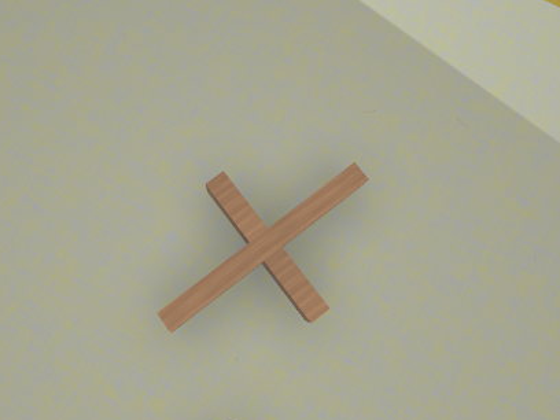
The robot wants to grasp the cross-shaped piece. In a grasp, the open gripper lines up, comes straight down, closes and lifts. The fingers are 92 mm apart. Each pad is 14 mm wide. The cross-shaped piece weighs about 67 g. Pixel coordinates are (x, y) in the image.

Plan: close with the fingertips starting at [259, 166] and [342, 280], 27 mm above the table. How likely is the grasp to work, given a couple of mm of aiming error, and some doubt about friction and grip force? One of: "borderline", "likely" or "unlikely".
borderline
